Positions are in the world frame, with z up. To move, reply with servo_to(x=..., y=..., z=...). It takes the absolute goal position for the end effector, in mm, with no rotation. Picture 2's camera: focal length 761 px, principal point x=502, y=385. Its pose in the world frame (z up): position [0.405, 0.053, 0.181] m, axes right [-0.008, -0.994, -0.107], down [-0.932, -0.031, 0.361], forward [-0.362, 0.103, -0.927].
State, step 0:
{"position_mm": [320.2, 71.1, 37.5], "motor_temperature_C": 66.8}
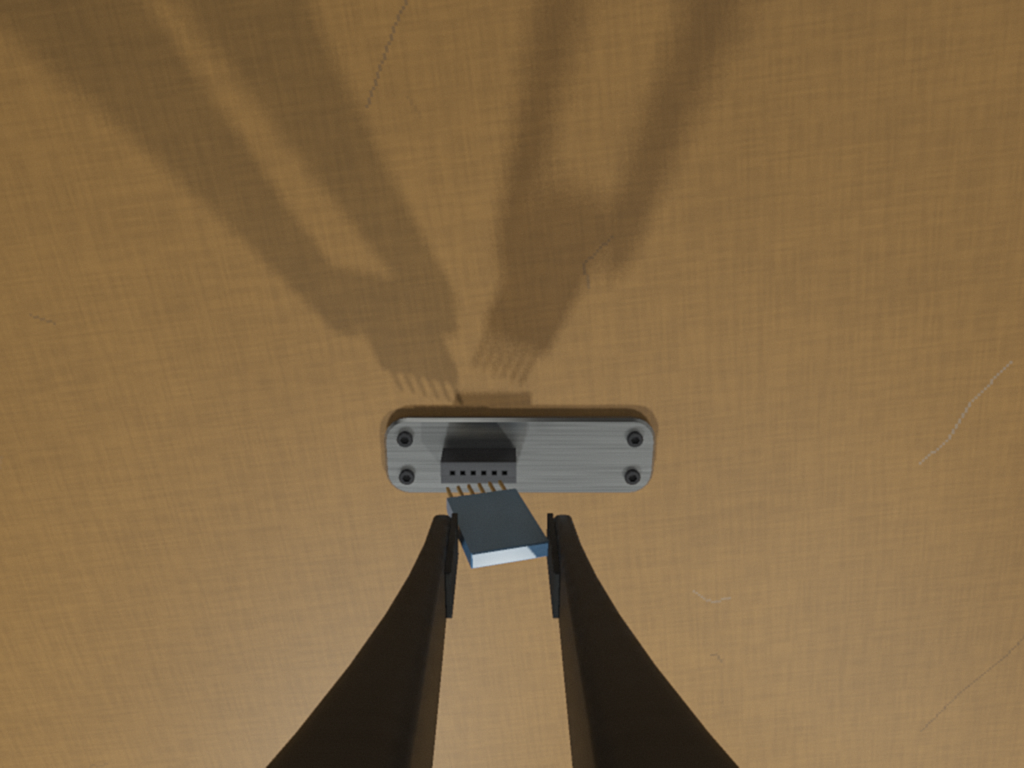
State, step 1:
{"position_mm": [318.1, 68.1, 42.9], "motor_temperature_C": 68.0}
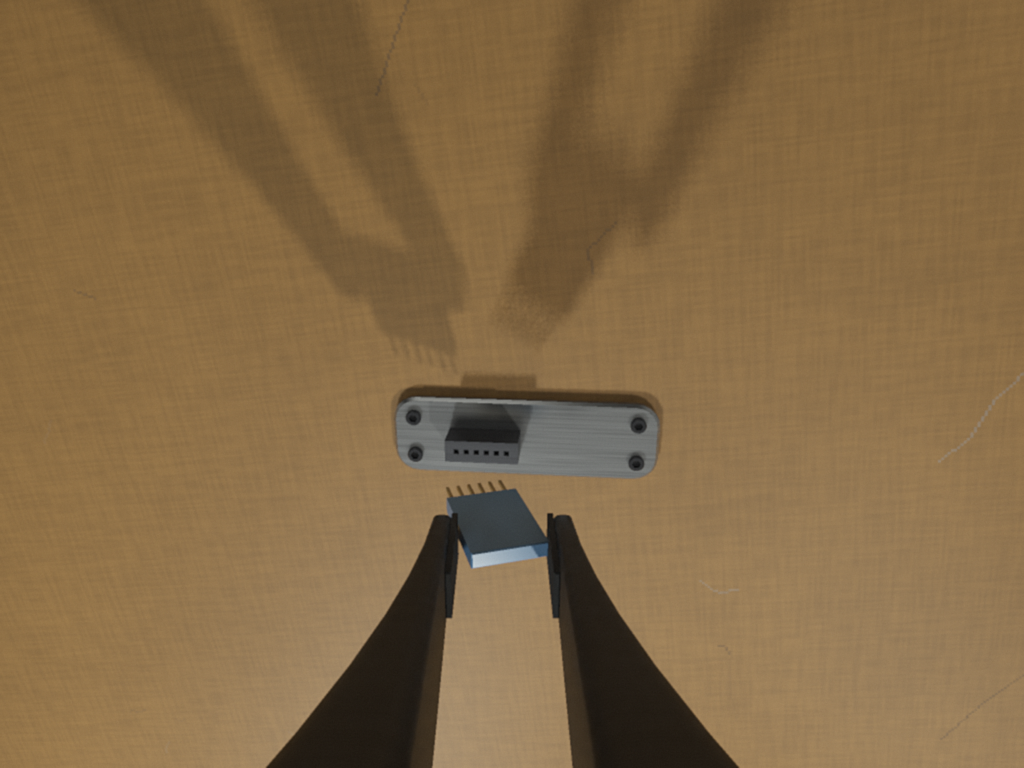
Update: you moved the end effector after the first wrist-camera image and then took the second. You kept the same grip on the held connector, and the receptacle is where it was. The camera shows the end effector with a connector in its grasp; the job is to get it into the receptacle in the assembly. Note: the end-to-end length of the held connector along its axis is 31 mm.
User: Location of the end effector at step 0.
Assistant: [320.2, 71.1, 37.5]
